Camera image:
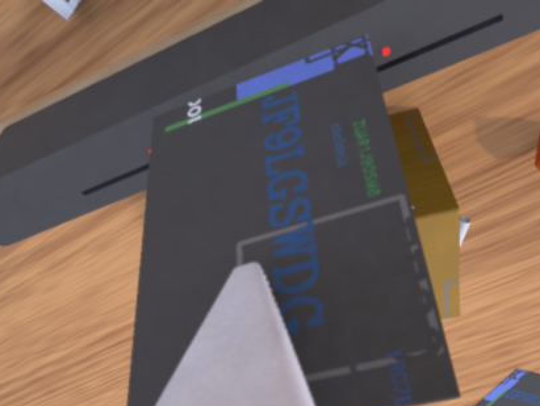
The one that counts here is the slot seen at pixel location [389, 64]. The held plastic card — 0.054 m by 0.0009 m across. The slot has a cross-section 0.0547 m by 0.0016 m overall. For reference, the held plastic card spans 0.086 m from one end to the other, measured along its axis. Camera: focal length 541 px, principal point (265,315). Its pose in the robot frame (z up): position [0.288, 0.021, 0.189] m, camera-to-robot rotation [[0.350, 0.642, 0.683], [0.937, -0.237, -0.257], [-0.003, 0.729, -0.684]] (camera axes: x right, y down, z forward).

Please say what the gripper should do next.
Swing the held plastic card's tail end 12 degrees toward the viewer, pivoting on its leading end. Turn it 2 degrees anticlockwise, as seen from its tail end. Shift the held plastic card 32.4 mm to the right and 9.8 mm away from the viewer. Then slide it straight in.
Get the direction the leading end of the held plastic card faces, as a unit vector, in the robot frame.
[-0.20, 0.02, -0.98]
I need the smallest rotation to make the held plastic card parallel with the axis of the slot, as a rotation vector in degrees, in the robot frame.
[-1, -12, 0]
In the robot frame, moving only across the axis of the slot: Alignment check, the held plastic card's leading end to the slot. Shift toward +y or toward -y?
+y
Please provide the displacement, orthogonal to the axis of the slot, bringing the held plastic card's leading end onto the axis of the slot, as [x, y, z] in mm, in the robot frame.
[13.3, 31.2, 0.0]
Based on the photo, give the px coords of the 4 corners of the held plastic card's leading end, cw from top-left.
(158,114), (361,36), (362,39), (160,117)
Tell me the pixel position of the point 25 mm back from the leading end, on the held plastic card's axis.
(259,152)
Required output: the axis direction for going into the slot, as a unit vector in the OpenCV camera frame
[0.00, -0.73, 0.68]
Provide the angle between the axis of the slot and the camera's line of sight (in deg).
25
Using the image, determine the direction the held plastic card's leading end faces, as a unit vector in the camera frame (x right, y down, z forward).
[-0.05, -0.85, 0.53]
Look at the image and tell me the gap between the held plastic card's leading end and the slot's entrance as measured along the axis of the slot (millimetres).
12.2
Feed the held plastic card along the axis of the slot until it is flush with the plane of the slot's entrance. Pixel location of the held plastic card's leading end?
(255,58)
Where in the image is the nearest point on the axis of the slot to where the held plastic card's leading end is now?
(397,85)
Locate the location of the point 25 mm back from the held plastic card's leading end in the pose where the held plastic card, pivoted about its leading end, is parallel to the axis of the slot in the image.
(252,132)
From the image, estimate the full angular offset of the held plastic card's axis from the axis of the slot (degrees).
12
